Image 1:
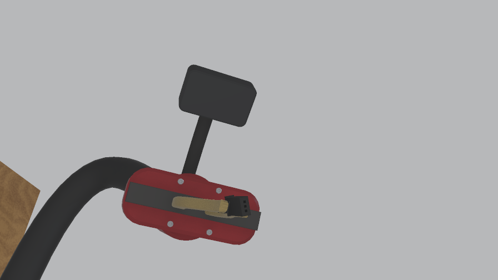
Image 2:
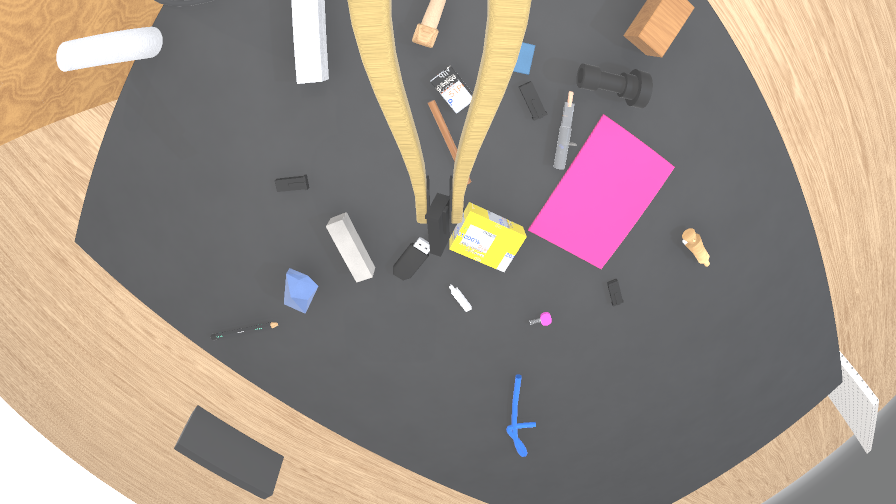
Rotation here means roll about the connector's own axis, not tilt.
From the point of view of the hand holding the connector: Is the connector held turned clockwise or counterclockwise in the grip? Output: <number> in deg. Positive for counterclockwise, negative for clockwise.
-22
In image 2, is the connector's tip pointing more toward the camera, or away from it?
away
